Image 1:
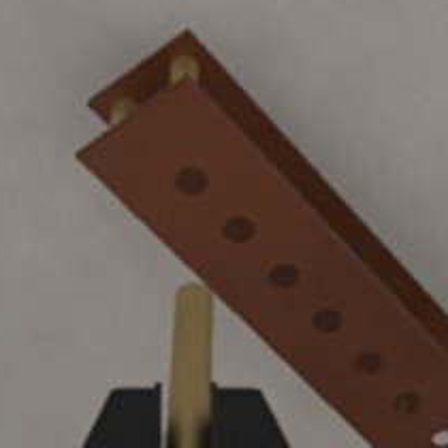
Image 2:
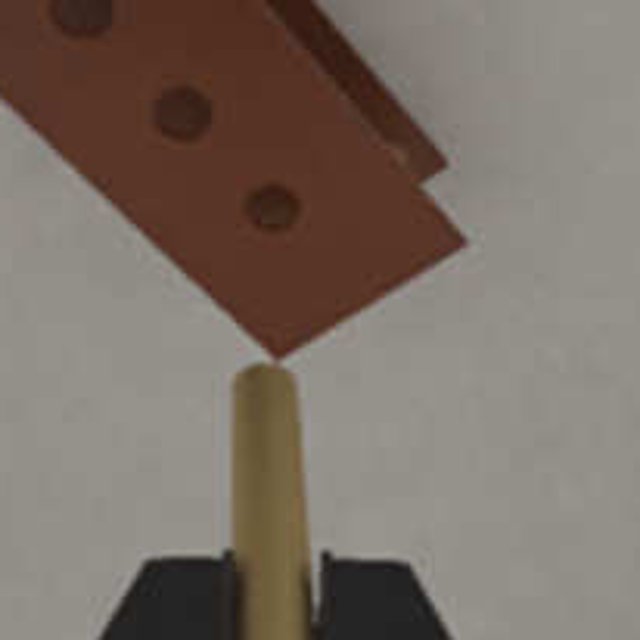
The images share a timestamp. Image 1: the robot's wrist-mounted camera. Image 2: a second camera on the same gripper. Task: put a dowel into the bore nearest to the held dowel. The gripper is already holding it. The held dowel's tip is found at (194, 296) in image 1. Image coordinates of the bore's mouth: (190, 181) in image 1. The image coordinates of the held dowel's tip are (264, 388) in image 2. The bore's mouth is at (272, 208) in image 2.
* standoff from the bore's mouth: 26.7 mm
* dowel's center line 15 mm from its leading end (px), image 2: (270, 524)
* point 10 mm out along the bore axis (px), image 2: (272, 264)
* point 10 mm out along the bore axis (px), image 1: (190, 220)
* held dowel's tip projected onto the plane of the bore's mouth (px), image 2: (266, 214)
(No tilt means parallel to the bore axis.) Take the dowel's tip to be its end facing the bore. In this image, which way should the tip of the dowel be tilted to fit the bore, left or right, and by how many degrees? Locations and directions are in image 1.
Left, 2 degrees
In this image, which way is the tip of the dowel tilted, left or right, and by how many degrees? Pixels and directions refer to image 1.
Right, 2 degrees
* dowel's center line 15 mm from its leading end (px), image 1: (190, 391)
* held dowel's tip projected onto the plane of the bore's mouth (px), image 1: (194, 177)
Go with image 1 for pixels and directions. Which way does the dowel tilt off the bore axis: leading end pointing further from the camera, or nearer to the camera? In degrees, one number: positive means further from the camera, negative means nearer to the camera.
-1
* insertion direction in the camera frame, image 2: [0.00, -0.57, 0.82]
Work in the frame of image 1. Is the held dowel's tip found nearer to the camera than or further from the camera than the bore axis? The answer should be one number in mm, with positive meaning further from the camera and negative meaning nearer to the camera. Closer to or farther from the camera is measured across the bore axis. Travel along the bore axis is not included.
-0.7
